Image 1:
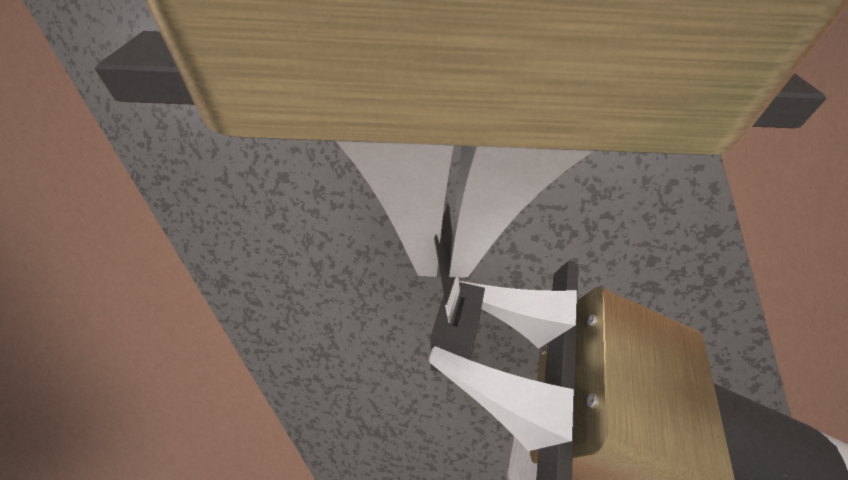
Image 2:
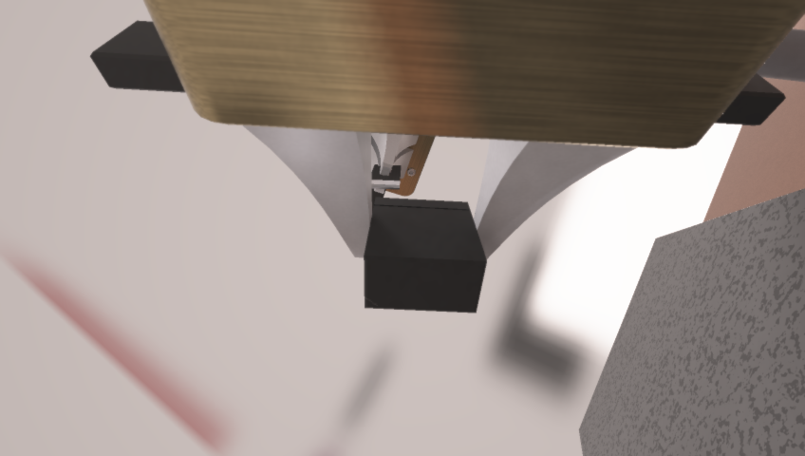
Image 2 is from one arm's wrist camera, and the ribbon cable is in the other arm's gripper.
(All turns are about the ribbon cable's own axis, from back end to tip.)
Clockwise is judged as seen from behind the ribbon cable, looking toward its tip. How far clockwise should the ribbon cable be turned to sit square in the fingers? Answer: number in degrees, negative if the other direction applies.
-16

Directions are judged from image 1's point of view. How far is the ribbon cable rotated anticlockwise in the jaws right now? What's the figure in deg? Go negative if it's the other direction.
-16

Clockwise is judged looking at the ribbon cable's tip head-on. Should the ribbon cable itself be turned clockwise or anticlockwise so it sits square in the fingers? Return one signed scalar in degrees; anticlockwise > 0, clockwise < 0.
-16

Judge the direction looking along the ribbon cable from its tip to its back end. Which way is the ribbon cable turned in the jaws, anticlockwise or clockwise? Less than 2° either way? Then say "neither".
anticlockwise
